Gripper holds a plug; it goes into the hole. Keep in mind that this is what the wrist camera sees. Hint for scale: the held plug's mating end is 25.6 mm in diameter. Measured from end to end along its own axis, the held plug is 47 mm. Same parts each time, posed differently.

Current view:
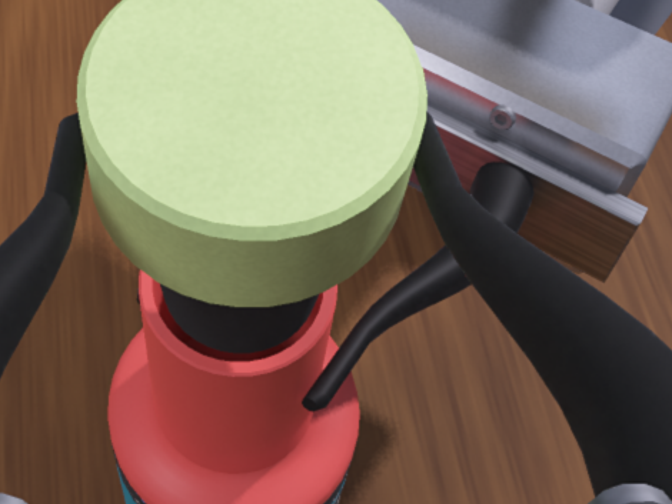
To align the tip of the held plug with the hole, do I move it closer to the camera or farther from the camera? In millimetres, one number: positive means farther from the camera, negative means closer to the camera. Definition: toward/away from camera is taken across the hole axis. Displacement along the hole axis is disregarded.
7
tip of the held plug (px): (239, 279)
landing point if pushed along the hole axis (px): (238, 322)

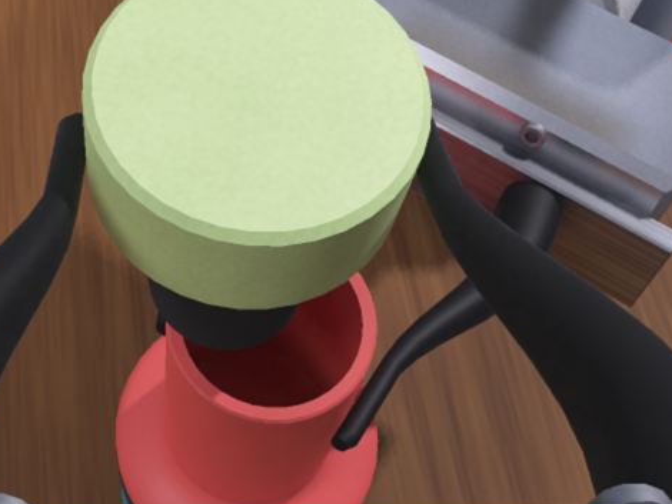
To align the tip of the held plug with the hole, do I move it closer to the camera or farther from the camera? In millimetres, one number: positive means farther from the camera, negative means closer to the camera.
-2
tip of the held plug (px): (226, 275)
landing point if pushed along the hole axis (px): (223, 298)

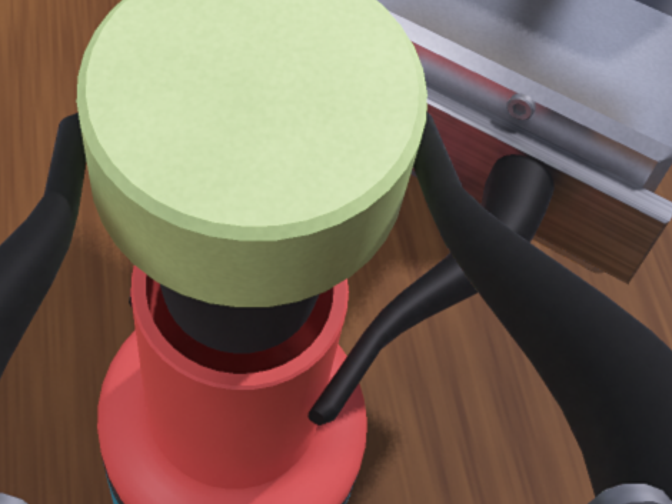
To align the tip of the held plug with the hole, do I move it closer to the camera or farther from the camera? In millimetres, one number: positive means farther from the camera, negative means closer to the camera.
0
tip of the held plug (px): (239, 279)
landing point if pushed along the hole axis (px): (239, 284)

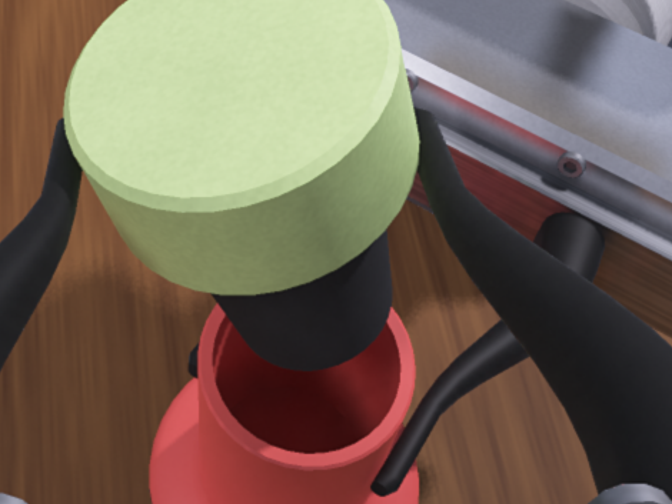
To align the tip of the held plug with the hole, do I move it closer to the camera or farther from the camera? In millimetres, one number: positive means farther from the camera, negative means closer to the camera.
-5
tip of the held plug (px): (312, 298)
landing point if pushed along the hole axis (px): (306, 326)

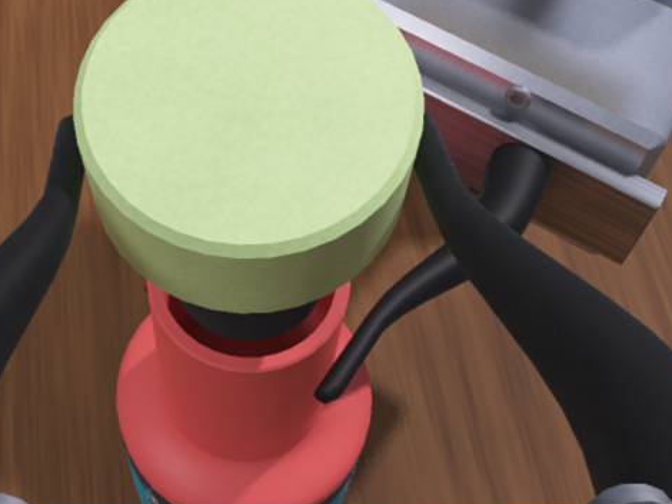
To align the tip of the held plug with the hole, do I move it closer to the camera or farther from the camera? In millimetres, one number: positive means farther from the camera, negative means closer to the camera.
3
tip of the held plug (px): (249, 266)
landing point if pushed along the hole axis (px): (247, 294)

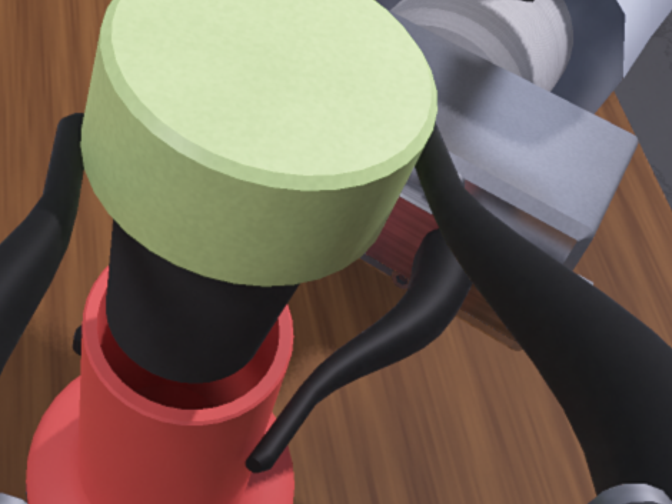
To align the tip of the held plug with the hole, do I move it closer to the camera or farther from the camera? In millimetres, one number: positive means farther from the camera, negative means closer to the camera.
4
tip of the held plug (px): (185, 312)
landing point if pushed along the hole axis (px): (179, 348)

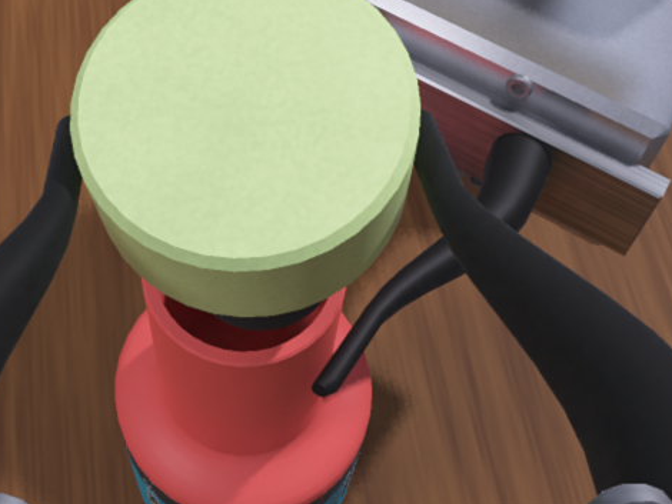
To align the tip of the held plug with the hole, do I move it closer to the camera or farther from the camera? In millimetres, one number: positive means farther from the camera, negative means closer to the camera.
2
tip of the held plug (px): (260, 255)
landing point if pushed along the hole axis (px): (260, 277)

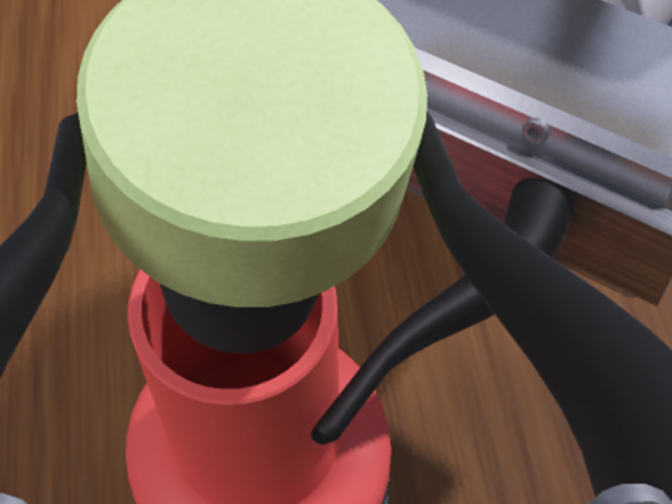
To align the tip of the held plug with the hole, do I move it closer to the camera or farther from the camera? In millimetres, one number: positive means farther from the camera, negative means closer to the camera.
1
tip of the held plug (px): (239, 279)
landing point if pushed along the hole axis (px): (243, 305)
